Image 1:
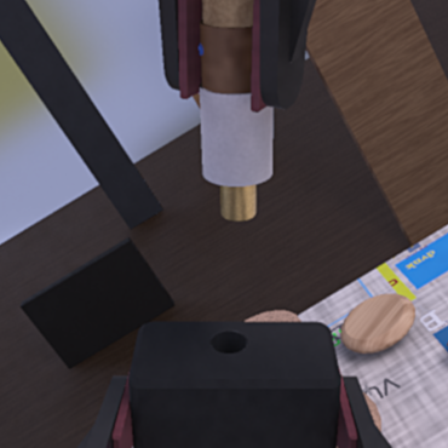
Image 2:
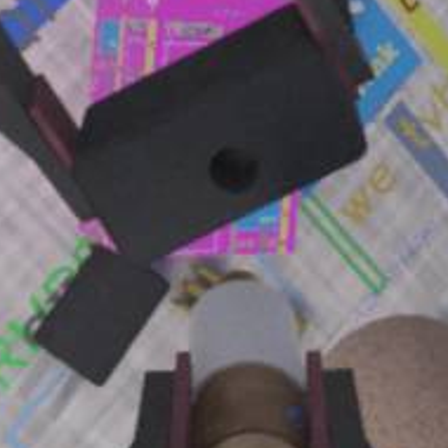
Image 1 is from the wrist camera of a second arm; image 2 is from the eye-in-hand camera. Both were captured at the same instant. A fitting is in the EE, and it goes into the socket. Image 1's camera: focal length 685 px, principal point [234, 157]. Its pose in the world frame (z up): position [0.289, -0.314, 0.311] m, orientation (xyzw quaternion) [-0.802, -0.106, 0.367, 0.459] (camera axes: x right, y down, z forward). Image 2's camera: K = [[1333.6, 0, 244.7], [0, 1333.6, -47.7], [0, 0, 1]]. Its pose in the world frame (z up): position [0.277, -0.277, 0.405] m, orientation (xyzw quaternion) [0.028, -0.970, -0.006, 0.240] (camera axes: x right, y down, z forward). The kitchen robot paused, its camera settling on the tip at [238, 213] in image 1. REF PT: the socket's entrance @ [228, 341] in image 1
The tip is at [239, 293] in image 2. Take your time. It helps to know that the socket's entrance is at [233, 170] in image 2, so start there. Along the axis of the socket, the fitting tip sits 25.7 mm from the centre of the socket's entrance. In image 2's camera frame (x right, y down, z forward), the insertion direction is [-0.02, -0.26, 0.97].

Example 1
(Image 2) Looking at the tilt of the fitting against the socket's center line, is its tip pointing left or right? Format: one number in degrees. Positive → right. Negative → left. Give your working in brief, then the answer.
Tip at [239, 293]
20 mm back along its center line: [246, 388]
If it were straight, that would be at [242, 388]
The difference has a component of 4.0 px right
At about 9.4 px/mm, that's 4.0 / 9.4 = 0.4 mm
Its rear end leans asin(0.4 / 20) = 1° that way, so its tip points left
=> -1
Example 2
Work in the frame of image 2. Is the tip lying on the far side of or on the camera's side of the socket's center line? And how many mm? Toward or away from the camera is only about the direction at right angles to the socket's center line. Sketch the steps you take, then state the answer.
Image 2: tip at [239, 293], socket at [233, 170]
Image 1: tip at [238, 213], socket at [228, 341]
Let g be the gap along the axis, d the offset away from image 2's camera, and s the offset to the right in image 2
s ≈ 0.2 mm
In image 2 it looks 14.6 mm out along the axis: 0.41 g + 0.91 d = 14.6
In image 1 it looks 22.8 mm out along the axis: 0.79 g + 0.54 d + 0.28 s = 22.8
Solving: g = 25.8 mm, d = 4.4 mm
=> 4.4 mm to the far side
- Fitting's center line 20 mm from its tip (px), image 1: [236, 110]
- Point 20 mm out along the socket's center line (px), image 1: [228, 251]
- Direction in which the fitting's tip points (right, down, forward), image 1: [0.02, 0.93, 0.37]
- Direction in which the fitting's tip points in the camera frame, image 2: [-0.04, -0.26, 0.96]
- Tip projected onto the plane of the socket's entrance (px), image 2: [235, 199]
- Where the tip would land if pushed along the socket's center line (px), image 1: [238, 328]
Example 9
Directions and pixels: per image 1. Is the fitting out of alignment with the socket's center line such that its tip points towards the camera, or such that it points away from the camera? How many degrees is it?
1 degree towards
